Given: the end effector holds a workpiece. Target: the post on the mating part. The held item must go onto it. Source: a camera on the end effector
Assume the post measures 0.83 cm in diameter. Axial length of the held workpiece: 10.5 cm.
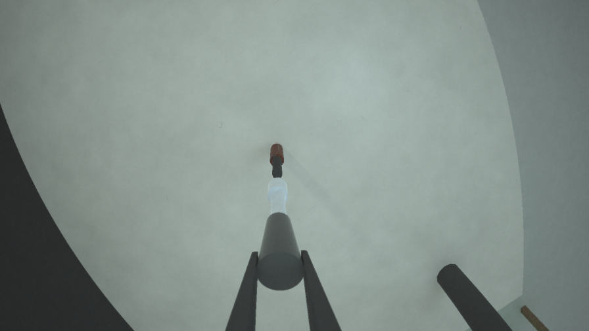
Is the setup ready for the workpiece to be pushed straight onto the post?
Yes. It's lined up and straight, so push it straight on.

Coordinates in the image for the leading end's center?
(277, 186)

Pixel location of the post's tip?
(277, 174)

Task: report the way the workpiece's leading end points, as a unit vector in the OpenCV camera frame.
[-0.06, -0.27, 0.96]

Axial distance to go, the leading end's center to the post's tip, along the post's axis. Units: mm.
Unclear from this far: probably 9 to 34 mm. A closer look would settle it.

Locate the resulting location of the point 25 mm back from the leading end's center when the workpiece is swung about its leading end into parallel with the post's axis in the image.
(277, 199)

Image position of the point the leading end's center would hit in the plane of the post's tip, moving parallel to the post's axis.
(277, 174)
